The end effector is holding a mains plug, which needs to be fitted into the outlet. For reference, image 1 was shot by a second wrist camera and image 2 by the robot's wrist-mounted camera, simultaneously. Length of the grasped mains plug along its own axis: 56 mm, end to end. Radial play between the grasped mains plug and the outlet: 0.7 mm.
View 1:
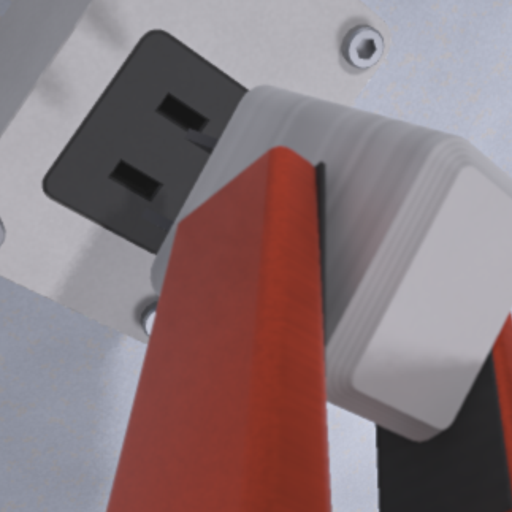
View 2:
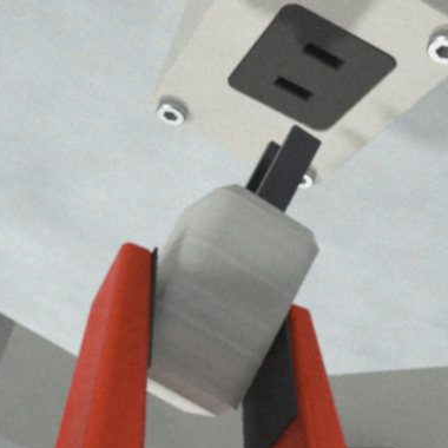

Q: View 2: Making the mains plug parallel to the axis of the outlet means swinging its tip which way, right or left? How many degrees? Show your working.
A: Tip at (295, 140)
50 mm back along its center line: (175, 365)
If it were straight, that would be at (226, 372)
The difference has a component of 52.1 px left
At about 5.52 px/mm, that's 52.1 / 5.52 = 9.4 mm
Its back end leans asin(9.4 / 50) = 11° that way, so its tip points right
So: left, 11 degrees
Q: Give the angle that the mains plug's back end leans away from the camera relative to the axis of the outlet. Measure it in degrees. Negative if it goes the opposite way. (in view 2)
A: 12
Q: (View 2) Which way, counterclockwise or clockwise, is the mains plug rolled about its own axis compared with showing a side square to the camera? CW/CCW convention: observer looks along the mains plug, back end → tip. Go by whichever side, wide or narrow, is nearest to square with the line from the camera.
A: clockwise
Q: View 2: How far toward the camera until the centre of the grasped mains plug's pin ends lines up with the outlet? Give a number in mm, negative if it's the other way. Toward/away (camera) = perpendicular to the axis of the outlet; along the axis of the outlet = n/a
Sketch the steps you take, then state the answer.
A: View 2: tip at (295, 140), outlet at (307, 73)
View 1: tip at (180, 181), outlet at (159, 148)
Let g be the gap along the axis, d the offset away from view 2's camera, and s the offset to the right in view 2
s ≈ 1.5 mm
In view 2 it looks 12.7 mm out along the axis: 0.78 g + 0.62 d = 12.7
In view 1 it looks 5.5 mm out along the axis: 0.43 g - 0.55 d - 0.71 s = 5.5
Solving: g = 15.9 mm, d = 0.5 mm
So: 0.5
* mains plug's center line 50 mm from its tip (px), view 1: (418, 287)
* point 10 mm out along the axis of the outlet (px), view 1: (177, 172)
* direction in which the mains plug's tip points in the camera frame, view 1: [-0.63, -0.29, 0.72]
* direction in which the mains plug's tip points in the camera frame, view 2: [0.46, -0.87, 0.16]
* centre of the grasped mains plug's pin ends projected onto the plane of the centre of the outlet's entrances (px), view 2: (314, 77)
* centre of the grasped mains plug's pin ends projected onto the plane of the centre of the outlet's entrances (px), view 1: (151, 143)
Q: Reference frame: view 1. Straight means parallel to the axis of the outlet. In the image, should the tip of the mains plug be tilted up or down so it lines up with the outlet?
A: up
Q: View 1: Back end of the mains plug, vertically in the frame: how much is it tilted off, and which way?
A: 6°, up
